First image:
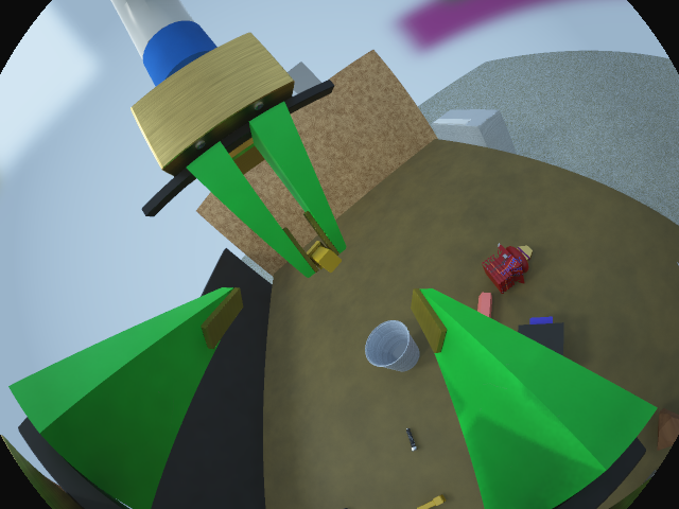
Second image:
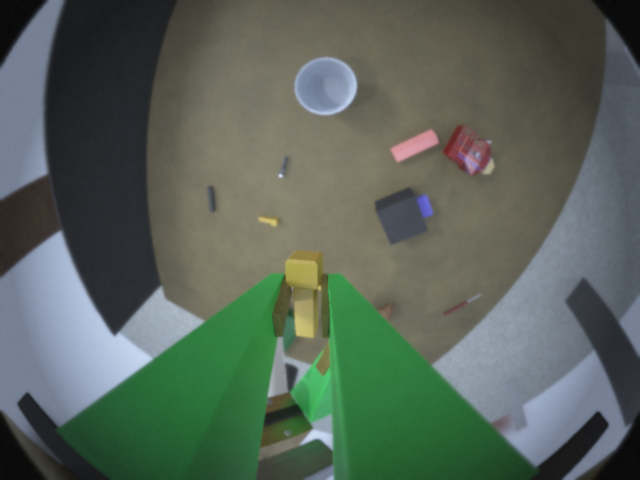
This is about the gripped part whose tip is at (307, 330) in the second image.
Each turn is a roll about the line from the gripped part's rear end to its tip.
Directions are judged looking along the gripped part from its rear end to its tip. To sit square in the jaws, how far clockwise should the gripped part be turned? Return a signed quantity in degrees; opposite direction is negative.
-11
